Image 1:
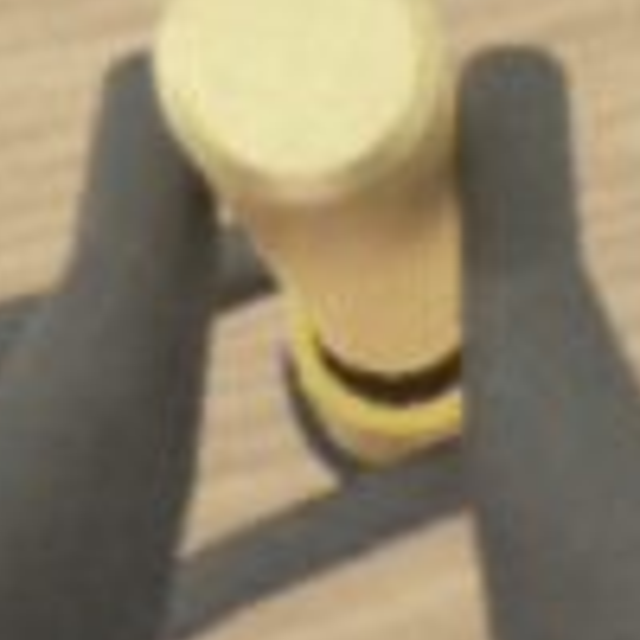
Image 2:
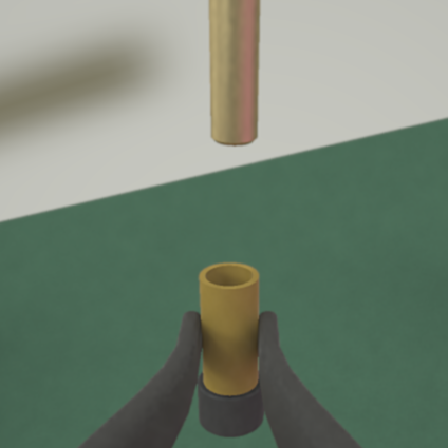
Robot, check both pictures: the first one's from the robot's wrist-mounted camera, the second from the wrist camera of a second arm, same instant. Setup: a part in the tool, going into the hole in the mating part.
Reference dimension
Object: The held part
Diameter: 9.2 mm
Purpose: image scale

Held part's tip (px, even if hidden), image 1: (391, 284)
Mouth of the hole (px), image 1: (399, 318)
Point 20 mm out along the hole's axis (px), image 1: (394, 276)
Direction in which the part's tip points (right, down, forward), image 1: [0.02, 0.17, 0.99]
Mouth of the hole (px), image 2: (229, 275)
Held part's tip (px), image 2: (234, 140)
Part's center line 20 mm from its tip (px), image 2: (234, 31)
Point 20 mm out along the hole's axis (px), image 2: (227, 187)
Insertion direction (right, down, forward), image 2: [0.00, 0.88, 0.48]
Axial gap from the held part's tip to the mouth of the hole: 29.7 mm
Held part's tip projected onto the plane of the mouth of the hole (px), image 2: (235, 276)
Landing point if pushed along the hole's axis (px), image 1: (399, 345)
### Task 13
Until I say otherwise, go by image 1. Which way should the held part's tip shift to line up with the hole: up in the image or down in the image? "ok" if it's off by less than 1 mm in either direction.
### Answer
Up
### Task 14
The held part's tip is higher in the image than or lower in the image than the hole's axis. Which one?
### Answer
Lower
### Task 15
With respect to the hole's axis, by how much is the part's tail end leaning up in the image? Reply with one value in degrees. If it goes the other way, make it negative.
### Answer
-1.4
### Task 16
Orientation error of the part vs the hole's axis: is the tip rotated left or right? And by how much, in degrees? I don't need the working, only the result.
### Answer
Right, 1.4°
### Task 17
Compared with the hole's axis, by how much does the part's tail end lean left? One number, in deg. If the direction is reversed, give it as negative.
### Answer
1.4
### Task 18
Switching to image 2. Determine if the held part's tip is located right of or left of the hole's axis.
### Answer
Right
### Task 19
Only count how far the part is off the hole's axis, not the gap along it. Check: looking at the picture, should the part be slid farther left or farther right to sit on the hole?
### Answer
Farther left
